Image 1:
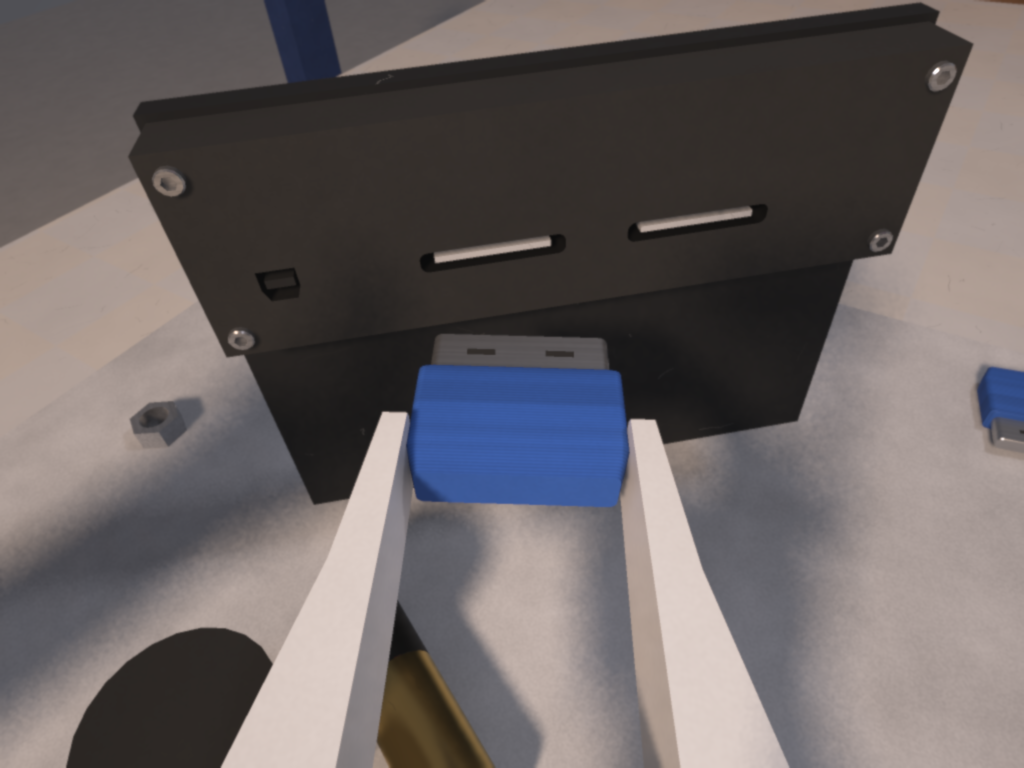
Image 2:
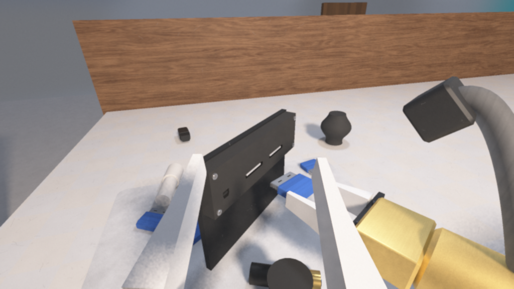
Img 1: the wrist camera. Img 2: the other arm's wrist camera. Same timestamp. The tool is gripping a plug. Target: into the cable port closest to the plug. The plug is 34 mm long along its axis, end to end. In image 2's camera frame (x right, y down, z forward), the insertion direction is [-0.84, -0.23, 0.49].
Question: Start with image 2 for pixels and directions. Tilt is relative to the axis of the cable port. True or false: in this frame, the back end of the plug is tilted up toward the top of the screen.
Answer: False
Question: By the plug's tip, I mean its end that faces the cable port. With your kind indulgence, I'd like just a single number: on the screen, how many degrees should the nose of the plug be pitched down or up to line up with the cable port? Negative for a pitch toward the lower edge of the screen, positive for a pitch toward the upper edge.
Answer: -8°
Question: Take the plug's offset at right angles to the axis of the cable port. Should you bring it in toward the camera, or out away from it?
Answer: In toward the camera
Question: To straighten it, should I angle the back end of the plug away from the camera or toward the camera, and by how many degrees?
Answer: Away from the camera, 8 degrees
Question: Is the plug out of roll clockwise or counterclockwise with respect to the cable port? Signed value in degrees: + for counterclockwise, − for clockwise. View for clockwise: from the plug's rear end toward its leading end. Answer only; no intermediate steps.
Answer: -4
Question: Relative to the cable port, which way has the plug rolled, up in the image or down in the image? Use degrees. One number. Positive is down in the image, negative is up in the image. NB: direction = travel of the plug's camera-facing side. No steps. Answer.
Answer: -4
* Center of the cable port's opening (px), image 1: [493, 253]
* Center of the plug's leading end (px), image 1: [520, 344]
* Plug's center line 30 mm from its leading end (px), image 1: [517, 468]
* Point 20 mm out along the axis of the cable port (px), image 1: [507, 306]
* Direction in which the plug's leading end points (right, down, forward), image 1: [0.03, -0.72, 0.69]
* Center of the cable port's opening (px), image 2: [254, 169]
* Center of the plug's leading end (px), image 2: [280, 178]
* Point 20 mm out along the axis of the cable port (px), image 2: [270, 174]
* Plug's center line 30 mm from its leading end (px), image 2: [305, 191]
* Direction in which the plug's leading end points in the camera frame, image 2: [-0.72, -0.32, 0.62]
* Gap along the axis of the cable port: 3.15 cm
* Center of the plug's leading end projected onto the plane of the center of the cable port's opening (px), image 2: [254, 169]
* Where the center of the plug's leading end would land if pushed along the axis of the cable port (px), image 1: [496, 255]
